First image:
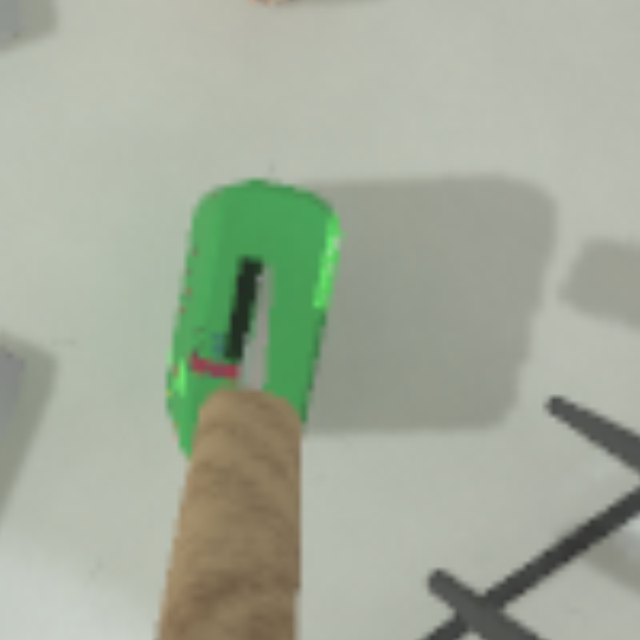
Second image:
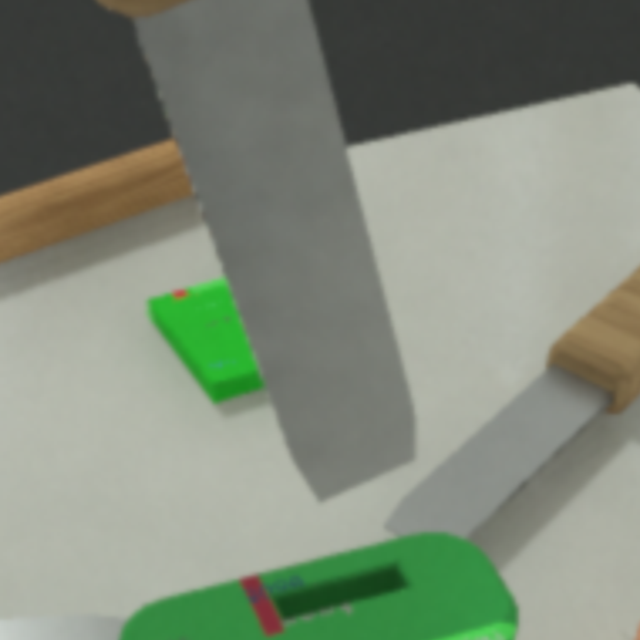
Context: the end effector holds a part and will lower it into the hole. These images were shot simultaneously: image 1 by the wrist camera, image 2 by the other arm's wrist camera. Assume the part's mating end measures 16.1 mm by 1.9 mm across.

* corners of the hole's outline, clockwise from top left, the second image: (272, 596), (397, 563), (410, 585), (284, 618)

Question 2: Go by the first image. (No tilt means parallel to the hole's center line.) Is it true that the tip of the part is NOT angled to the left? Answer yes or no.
yes

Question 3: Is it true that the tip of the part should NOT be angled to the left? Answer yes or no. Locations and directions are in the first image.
no
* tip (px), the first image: (258, 304)
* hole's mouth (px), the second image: (341, 590)

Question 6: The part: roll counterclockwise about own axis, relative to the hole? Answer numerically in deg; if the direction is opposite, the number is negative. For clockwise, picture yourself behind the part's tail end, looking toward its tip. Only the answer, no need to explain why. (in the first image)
-1.3
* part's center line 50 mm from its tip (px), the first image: (246, 416)
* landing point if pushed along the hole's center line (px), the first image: (247, 298)
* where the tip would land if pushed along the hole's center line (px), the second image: (358, 587)
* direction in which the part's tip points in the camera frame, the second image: [0.25, 0.60, 0.76]
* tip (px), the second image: (366, 479)
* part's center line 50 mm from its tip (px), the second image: (254, 118)

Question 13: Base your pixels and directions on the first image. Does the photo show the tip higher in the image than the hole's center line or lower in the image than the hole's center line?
higher

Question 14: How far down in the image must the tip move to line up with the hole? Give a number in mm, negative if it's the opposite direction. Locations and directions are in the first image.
2.3
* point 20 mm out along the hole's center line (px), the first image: (255, 318)
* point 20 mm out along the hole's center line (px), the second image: (349, 481)
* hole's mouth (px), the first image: (244, 311)

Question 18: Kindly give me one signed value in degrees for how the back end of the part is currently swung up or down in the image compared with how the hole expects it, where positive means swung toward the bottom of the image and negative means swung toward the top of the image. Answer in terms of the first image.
+14.1°

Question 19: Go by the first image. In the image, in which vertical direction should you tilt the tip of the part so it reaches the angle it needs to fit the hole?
Down

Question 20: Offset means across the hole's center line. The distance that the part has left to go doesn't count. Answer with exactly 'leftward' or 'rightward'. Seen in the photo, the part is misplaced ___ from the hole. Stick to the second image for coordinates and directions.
rightward
